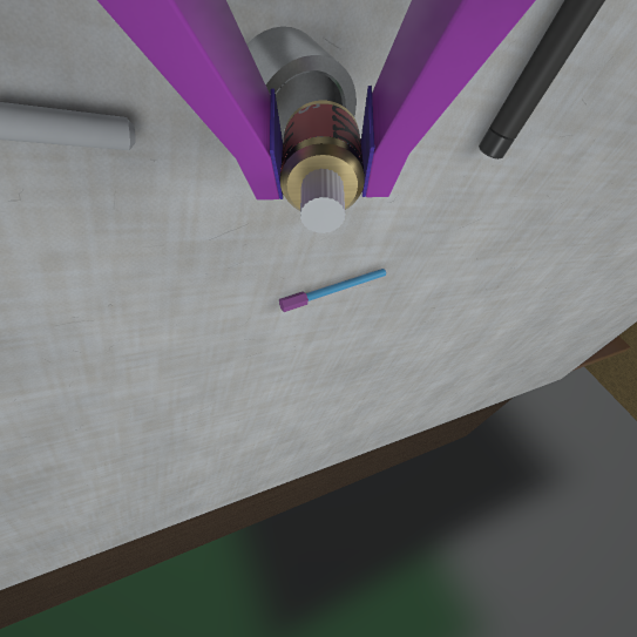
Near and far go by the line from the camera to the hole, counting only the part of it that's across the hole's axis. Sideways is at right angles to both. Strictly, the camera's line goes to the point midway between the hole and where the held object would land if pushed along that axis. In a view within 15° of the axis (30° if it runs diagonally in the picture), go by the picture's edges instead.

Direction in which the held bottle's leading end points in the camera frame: [0.01, -0.83, 0.56]
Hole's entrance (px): (306, 119)
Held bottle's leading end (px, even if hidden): (321, 135)
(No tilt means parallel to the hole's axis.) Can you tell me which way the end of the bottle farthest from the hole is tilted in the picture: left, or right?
Left
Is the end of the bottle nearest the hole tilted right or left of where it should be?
right
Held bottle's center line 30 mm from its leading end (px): (322, 196)
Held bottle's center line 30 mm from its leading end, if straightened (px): (368, 189)
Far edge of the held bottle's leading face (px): (338, 159)
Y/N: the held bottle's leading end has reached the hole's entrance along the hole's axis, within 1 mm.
No
